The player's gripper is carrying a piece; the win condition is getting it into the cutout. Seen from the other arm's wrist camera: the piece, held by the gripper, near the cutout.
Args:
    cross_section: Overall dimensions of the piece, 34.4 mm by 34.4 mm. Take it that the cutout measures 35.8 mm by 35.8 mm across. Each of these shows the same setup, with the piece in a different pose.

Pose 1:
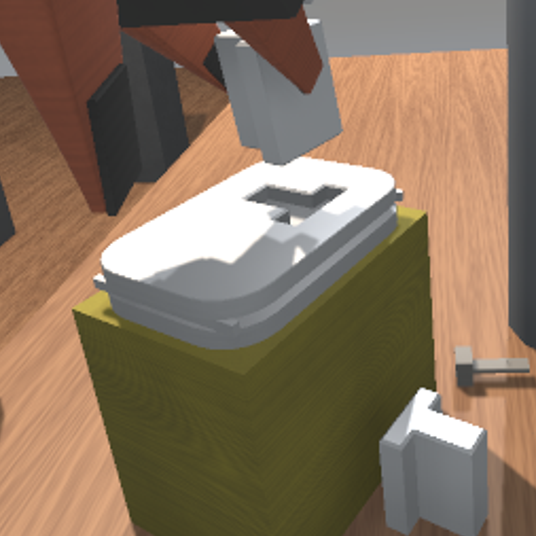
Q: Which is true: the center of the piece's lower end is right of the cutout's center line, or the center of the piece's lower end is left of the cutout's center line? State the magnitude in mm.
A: right, 1.0 mm
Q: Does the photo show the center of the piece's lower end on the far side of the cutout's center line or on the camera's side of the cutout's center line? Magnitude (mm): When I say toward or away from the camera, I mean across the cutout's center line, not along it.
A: camera's side, 3.4 mm

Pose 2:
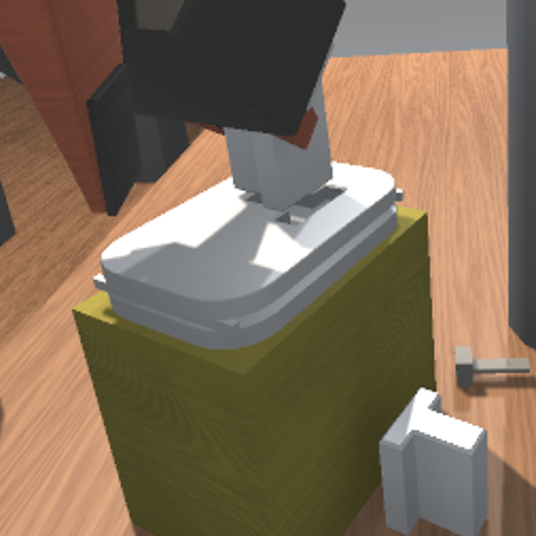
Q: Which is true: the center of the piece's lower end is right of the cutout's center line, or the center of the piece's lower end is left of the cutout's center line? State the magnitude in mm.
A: left, 4.1 mm
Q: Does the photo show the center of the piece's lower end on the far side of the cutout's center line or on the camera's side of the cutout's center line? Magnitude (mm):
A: far side, 4.8 mm
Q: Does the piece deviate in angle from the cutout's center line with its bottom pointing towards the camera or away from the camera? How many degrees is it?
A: towards, 0.6 degrees
